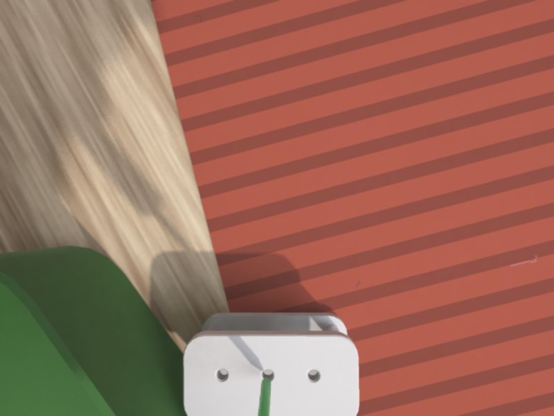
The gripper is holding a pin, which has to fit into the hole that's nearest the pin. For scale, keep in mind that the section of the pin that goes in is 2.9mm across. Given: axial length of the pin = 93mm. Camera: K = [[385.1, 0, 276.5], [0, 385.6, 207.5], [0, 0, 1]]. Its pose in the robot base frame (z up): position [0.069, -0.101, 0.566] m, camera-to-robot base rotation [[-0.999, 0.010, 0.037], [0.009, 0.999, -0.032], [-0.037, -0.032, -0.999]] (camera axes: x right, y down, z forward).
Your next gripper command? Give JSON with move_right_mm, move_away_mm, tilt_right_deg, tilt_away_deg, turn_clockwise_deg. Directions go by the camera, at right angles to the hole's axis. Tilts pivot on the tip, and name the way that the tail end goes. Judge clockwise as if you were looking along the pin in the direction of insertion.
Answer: {"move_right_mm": 0.1, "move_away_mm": 0.0, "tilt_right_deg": -2, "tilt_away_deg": 0, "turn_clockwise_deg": 0}
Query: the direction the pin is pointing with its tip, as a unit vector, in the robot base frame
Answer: [0.03, 0.00, -1.00]
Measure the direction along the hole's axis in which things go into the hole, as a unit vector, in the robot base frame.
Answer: [0.00, 0.00, -1.00]
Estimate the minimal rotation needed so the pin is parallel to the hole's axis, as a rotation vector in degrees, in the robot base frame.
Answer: [0, 2, 0]
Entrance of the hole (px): (267, 375)
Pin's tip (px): (266, 377)
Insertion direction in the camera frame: [0.04, 0.03, 1.00]
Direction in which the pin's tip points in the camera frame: [0.01, 0.03, 1.00]
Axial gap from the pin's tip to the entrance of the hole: 1.3 mm
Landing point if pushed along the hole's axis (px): (267, 375)
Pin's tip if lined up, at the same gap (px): (267, 377)
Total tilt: 2 deg
